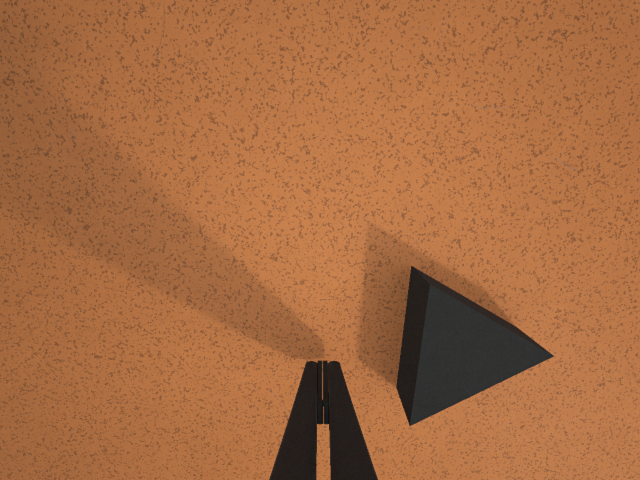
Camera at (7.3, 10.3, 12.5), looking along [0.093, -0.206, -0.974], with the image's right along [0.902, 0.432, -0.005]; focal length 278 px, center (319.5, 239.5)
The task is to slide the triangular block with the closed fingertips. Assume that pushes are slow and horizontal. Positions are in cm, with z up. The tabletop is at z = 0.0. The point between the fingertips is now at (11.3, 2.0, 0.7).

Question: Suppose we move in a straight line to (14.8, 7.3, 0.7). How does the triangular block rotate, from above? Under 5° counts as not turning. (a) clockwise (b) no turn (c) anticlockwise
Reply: a
